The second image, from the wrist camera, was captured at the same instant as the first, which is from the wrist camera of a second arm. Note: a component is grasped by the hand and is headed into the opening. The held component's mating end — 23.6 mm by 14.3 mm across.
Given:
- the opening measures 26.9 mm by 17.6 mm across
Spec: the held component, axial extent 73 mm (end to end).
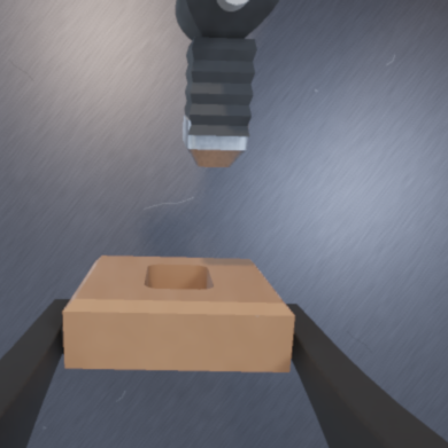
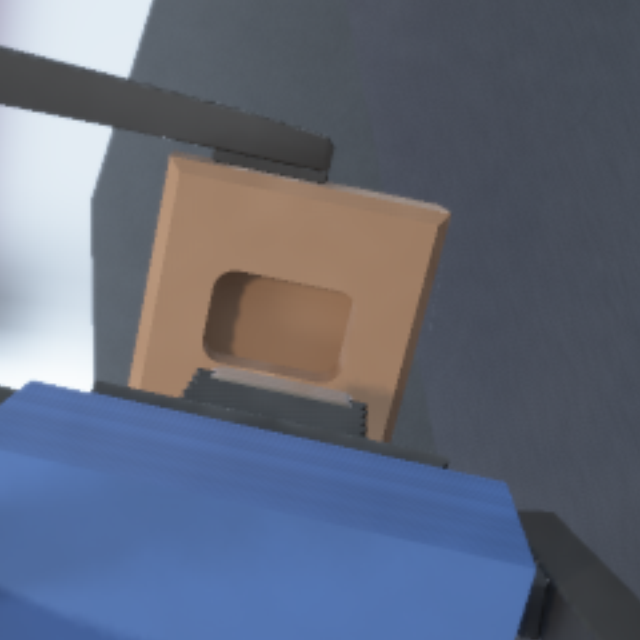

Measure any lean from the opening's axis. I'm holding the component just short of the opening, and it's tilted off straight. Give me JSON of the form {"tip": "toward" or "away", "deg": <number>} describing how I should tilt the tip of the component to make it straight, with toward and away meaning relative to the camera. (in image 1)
{"tip": "toward", "deg": 7}
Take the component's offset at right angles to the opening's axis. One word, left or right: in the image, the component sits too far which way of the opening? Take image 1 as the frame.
right
